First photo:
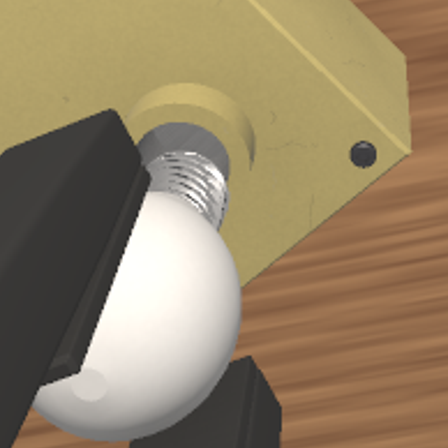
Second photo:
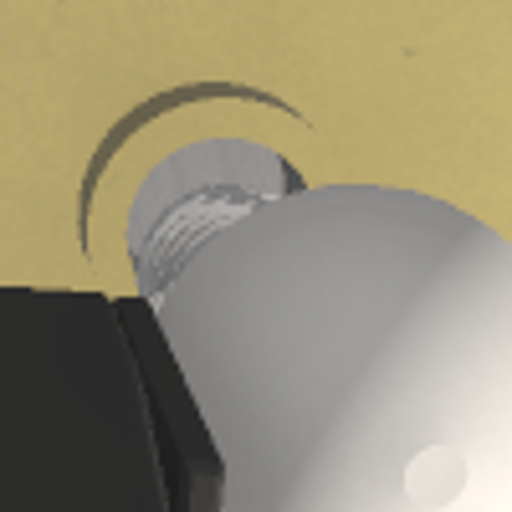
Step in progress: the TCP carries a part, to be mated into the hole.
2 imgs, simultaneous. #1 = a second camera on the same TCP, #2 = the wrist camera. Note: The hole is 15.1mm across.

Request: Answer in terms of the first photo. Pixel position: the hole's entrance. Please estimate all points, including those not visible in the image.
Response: x=181, y=165
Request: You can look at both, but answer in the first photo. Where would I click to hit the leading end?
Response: x=184, y=192
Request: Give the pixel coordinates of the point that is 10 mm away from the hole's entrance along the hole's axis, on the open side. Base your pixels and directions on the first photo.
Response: x=168, y=203
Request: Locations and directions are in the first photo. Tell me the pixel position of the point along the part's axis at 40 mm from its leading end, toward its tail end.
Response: x=101, y=360
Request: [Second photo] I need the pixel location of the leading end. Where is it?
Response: x=221, y=269
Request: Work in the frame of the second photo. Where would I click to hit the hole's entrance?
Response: x=221, y=231
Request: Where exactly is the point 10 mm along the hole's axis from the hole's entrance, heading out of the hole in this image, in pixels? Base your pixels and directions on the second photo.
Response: x=243, y=264
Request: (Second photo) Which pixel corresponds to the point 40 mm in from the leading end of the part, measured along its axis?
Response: x=409, y=451
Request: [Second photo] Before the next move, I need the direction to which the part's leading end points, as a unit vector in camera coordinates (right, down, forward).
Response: [-0.15, -0.26, 0.95]
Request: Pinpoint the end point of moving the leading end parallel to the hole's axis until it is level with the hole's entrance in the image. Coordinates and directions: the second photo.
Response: x=207, y=246
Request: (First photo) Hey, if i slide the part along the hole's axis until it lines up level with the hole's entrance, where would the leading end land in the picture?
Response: x=191, y=167
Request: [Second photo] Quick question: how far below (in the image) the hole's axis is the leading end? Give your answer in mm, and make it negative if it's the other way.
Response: +1
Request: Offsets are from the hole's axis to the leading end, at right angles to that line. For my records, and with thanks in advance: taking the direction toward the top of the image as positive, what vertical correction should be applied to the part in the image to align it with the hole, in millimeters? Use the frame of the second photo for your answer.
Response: +1 mm
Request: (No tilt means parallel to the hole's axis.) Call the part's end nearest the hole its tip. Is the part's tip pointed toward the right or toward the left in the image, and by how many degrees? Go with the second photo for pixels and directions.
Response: Toward the left, 7°
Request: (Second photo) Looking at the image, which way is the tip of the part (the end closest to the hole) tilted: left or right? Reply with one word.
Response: left
